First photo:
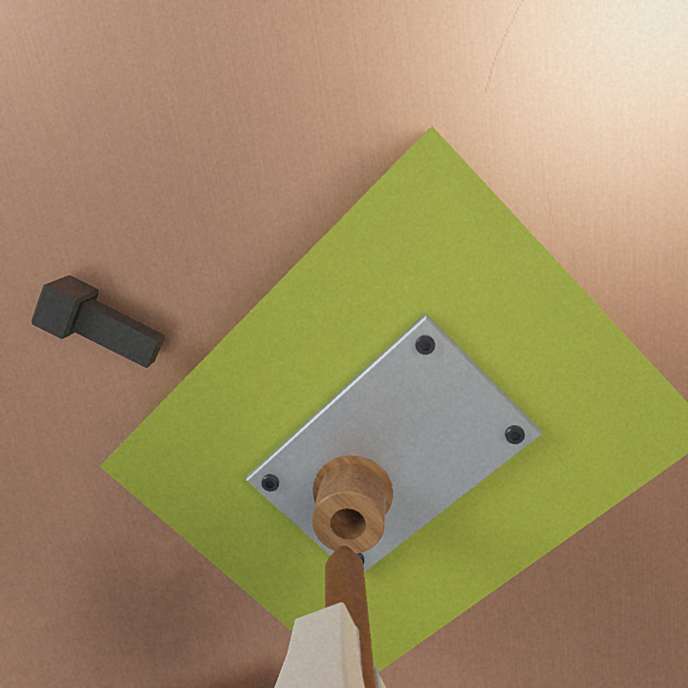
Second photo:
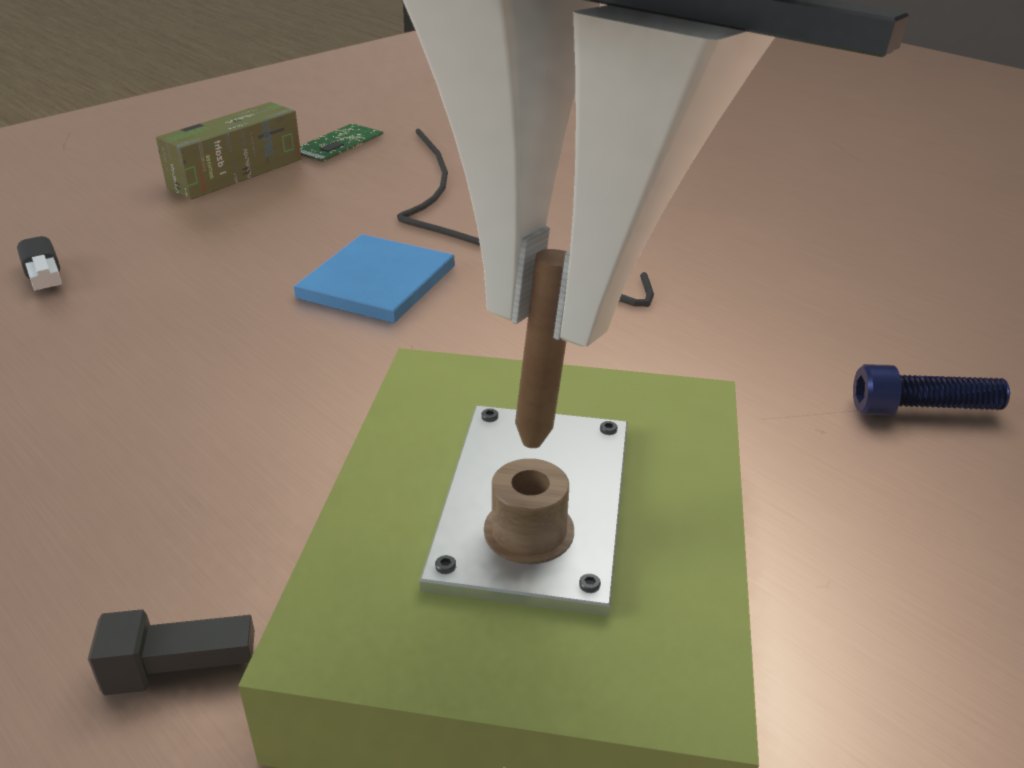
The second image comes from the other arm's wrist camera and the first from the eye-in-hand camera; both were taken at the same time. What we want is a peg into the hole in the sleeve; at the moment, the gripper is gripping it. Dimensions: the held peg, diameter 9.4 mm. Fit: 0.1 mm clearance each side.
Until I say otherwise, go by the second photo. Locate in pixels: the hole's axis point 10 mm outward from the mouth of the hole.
[531, 451]
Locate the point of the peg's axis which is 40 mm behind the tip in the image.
[552, 293]
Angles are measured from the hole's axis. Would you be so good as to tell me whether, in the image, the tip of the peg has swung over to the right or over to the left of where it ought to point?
It has swung 5.0° over to the left.
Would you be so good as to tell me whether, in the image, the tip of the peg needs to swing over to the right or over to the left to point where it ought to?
It needs to swing 5.0° over to the right.
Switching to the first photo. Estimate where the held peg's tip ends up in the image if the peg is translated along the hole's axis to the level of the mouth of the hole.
[347, 524]
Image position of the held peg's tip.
[343, 553]
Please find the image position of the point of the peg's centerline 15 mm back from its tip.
[345, 594]
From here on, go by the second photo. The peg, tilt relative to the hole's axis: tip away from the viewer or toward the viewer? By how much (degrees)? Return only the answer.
toward, 5.3°
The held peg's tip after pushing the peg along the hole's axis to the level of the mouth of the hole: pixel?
[530, 482]
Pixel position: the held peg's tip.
[531, 443]
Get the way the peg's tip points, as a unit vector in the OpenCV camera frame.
[-0.10, 0.86, 0.50]
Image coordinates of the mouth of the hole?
[530, 482]
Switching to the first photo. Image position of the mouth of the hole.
[348, 524]
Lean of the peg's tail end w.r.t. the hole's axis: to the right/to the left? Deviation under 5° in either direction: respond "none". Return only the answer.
right
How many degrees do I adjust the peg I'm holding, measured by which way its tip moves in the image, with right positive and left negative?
7.0°
